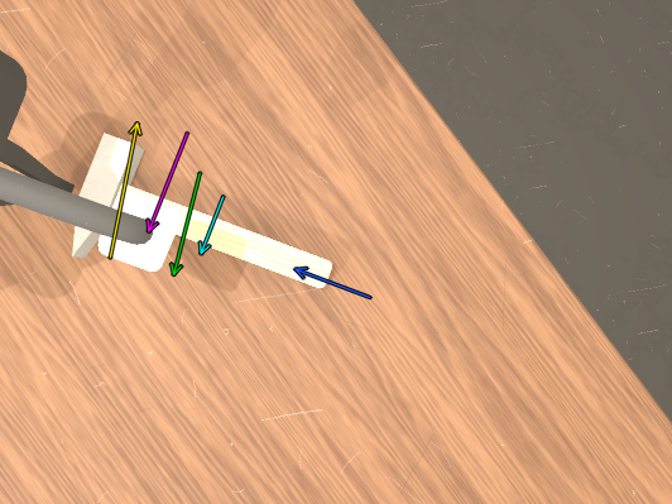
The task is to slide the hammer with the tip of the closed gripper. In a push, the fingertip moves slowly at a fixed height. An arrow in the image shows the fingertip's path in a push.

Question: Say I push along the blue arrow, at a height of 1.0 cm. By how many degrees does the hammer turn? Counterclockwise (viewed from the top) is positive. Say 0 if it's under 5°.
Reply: 0
